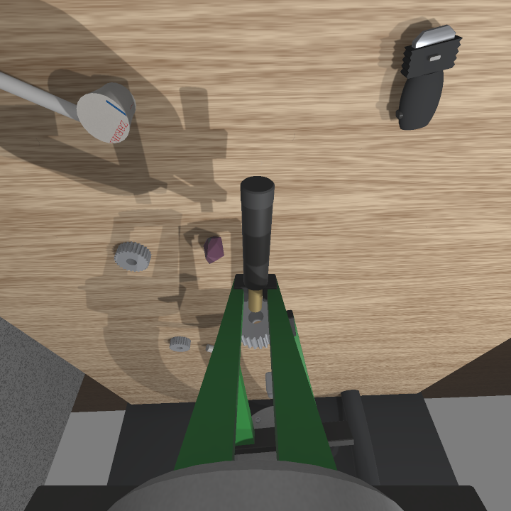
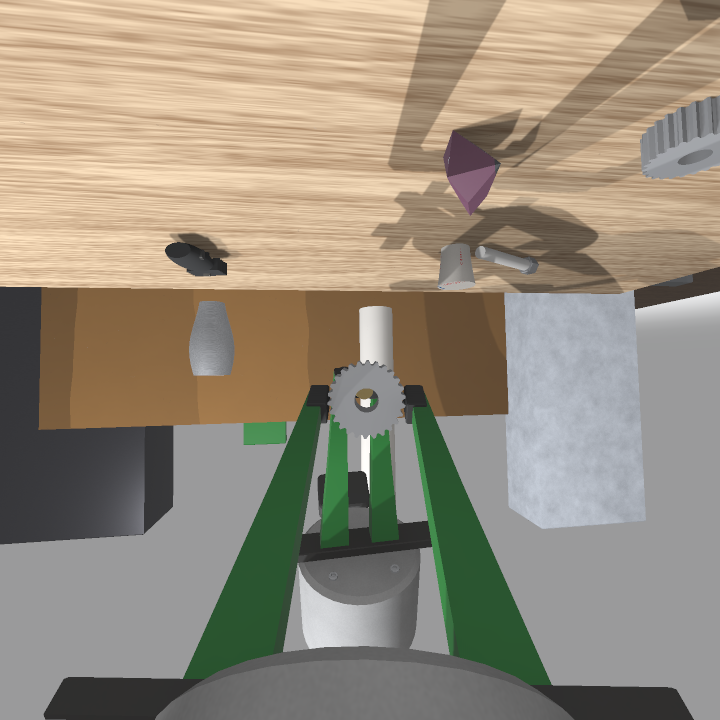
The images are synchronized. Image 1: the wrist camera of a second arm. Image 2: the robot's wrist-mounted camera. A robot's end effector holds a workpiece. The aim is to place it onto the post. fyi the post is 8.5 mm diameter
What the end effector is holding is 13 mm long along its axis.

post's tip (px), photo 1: (255, 306)
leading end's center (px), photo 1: (255, 316)
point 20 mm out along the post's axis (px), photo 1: (254, 323)
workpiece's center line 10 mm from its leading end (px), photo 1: (258, 324)
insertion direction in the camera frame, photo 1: [0.01, -0.71, -0.70]
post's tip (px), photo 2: (364, 390)
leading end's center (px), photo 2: (366, 396)
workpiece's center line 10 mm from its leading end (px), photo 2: (366, 399)
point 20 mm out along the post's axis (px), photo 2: (372, 395)
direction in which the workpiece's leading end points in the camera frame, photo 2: [0.02, -0.04, 1.00]
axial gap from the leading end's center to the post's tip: 9.1 mm
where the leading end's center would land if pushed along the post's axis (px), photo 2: (363, 393)
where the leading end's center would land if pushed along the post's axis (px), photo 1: (256, 308)
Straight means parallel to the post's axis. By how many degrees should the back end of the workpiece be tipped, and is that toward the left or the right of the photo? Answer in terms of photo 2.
10°, toward the right.
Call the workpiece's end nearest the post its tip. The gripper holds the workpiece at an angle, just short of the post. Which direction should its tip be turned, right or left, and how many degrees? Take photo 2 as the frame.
Left, 10 degrees
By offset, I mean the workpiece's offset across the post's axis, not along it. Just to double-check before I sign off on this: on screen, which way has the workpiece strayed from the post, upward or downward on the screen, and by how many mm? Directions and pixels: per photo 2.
Downward, 1.5 mm
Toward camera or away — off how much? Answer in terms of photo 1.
1.5 mm toward the camera.
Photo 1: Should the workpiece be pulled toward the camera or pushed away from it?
pushed
